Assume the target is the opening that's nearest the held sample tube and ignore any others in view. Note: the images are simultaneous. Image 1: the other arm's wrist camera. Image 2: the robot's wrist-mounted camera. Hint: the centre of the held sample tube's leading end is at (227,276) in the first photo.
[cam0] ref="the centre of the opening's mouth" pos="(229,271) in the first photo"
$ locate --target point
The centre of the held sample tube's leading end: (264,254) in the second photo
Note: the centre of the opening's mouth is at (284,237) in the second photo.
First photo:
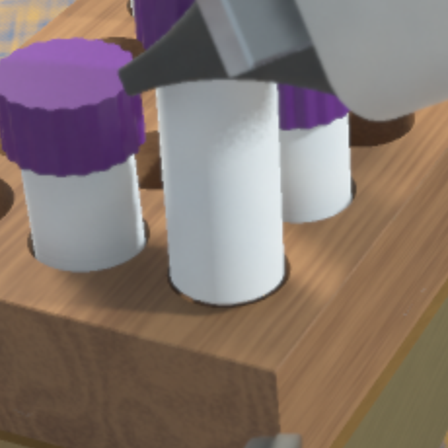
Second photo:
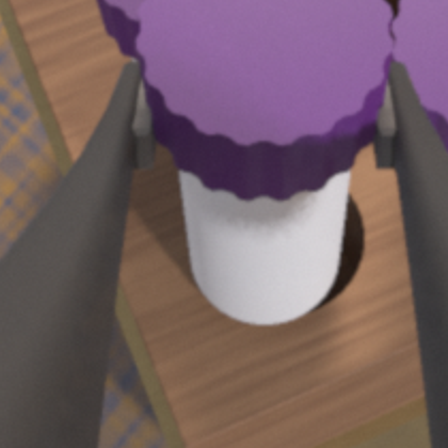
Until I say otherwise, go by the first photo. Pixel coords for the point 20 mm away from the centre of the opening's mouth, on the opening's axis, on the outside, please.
(220,177)
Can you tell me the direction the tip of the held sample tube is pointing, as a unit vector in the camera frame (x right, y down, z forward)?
[-0.06, 0.81, 0.59]
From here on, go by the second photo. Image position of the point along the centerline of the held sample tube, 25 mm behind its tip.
(264,179)
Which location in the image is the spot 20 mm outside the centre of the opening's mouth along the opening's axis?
(279,179)
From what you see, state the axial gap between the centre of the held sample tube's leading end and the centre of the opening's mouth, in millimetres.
2
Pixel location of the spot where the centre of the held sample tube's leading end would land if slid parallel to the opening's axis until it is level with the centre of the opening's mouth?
(265,258)
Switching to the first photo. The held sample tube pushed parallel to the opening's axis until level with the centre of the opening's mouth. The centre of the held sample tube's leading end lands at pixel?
(228,284)
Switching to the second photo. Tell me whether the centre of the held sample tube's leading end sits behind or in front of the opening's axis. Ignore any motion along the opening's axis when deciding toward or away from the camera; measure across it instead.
In front
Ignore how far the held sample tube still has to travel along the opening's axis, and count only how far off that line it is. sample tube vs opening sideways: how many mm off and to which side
3 mm, left
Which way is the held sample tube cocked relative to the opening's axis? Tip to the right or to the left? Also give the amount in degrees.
3° left
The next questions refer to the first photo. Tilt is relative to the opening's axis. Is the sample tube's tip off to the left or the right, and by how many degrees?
The left, 2°
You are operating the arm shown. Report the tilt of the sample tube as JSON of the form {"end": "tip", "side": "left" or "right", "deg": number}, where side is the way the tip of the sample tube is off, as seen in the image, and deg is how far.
{"end": "tip", "side": "left", "deg": 2}
